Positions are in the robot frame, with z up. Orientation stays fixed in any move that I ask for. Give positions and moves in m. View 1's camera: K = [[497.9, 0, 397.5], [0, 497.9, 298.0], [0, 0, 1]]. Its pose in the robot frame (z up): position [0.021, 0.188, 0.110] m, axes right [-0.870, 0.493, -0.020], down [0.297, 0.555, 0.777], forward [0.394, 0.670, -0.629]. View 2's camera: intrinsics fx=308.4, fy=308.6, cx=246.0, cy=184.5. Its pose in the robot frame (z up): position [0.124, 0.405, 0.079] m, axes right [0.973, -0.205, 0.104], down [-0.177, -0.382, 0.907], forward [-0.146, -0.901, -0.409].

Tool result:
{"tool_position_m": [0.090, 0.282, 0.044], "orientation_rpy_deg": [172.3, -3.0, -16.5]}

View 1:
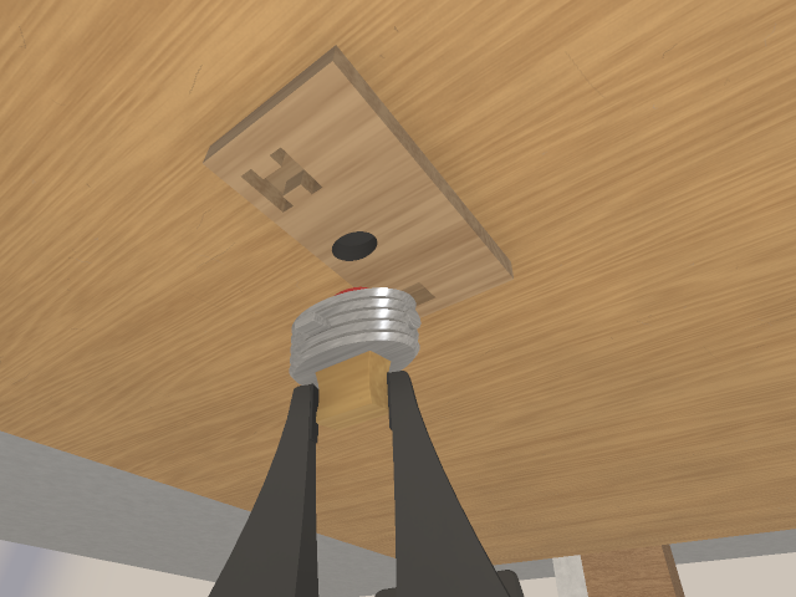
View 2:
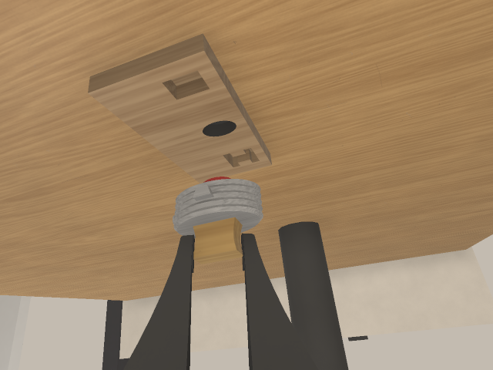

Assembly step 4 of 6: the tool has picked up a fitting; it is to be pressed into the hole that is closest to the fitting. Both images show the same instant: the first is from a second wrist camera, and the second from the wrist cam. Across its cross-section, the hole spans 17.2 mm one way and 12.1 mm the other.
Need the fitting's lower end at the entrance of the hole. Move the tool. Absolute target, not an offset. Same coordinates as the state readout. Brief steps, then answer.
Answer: Now at [0.090, 0.282, 0.044]
Move by [0.004, 0.004, -0.027]
x: 0.090 + 0.004 = 0.094
y: 0.282 + 0.004 = 0.286
z: 0.044 - 0.027 = 0.017
Final answer: [0.094, 0.286, 0.017]

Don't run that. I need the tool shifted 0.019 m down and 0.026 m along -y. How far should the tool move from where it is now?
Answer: [0.000, -0.026, -0.019]
